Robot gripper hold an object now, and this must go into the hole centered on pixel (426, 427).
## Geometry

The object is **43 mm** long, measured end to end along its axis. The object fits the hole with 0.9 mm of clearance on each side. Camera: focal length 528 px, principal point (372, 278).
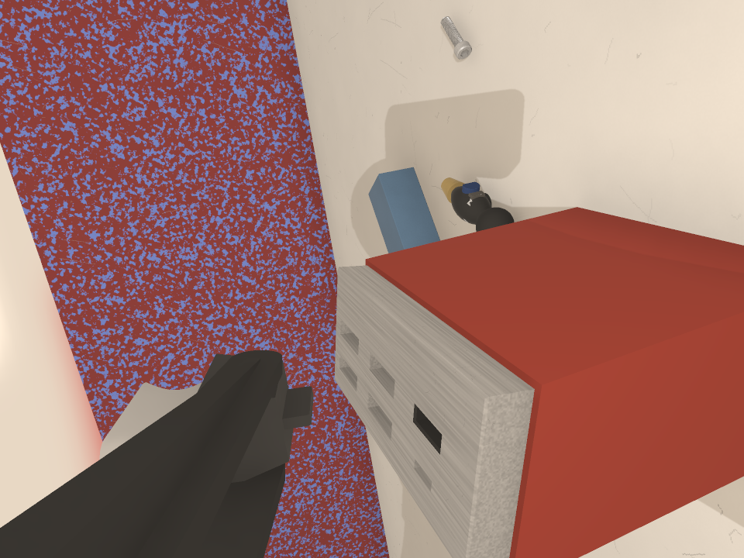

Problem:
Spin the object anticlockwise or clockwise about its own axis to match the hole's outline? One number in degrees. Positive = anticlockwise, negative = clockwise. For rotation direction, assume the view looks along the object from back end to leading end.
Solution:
0
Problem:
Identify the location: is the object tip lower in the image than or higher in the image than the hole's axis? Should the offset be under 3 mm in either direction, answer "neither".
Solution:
Higher
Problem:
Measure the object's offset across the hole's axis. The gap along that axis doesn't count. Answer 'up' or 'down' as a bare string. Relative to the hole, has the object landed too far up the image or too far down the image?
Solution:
up
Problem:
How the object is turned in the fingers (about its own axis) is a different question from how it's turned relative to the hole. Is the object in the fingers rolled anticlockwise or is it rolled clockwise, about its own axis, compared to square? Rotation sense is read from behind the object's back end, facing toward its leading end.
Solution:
Clockwise
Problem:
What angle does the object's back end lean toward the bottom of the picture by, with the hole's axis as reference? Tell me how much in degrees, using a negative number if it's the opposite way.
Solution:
-1
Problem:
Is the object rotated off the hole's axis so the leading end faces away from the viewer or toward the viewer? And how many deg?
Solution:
20 degrees toward
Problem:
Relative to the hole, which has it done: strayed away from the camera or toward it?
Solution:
toward
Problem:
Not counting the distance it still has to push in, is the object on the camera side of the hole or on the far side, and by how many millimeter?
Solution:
On the camera side, 8.5 mm.
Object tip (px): (311, 404)
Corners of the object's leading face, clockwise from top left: (311, 386), (313, 396), (311, 424), (309, 414)
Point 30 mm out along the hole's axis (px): (319, 447)
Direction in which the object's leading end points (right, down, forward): [0.99, -0.15, 0.02]
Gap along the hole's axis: 32.5 mm
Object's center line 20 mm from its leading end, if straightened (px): (225, 417)
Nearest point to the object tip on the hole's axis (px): (309, 449)
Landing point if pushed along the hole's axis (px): (433, 386)
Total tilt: 20 degrees
